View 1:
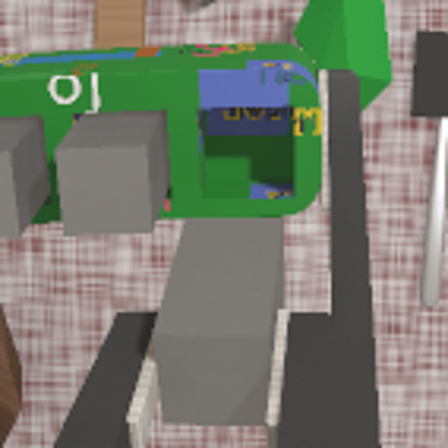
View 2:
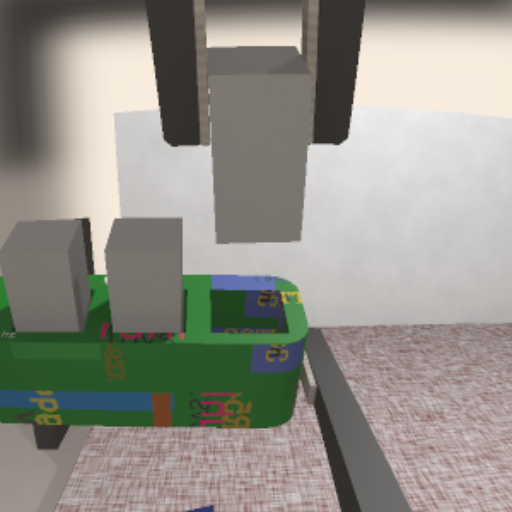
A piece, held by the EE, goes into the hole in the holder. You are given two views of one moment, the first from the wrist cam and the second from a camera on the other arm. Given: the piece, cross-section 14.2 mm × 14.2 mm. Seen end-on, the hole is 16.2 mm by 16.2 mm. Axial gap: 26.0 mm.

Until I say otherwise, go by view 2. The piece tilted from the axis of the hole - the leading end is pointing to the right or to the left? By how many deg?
Right, 2°
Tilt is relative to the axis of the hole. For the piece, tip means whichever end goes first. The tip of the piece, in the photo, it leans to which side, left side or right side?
right
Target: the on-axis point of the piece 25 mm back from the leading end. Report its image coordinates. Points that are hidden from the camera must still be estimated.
(255, 85)
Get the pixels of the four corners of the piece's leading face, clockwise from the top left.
(213, 198), (289, 196), (300, 241), (215, 244)
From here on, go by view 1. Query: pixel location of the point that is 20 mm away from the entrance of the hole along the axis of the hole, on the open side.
(242, 190)
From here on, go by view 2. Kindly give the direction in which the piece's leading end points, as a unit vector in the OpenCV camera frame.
[0.06, 0.66, 0.75]
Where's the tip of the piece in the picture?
(255, 218)
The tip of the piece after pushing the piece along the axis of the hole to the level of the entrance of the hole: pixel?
(246, 334)
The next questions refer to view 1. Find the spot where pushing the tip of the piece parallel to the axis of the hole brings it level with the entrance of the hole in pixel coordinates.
(243, 201)
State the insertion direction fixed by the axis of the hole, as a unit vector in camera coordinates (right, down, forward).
[-0.01, -0.46, 0.89]
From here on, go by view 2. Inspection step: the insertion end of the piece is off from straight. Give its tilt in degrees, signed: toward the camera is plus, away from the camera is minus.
-9°
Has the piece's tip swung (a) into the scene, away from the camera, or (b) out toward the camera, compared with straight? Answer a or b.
a
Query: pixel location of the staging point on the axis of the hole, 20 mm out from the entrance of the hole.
(253, 227)
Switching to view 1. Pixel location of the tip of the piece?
(236, 259)
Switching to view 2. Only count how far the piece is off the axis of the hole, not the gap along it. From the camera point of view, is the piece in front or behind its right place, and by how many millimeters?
In front, 8.6 mm
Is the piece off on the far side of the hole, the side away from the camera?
No
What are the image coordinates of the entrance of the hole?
(248, 310)
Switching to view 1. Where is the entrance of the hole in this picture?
(247, 153)
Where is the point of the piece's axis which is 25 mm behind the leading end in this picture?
(217, 361)
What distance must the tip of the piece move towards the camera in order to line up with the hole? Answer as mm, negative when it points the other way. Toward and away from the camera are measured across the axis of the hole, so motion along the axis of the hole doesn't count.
8.6
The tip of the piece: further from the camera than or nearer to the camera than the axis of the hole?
Further
